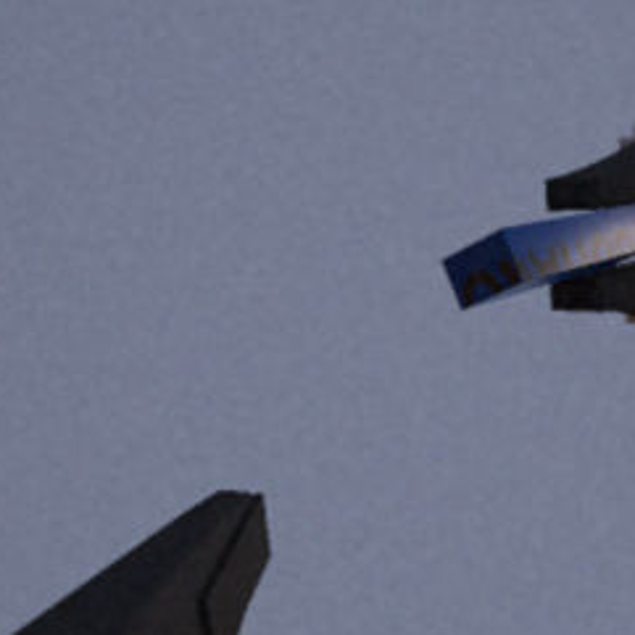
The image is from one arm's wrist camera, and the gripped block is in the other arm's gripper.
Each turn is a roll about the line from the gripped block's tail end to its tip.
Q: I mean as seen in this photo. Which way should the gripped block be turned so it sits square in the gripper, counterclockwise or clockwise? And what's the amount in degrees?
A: Clockwise, 21°
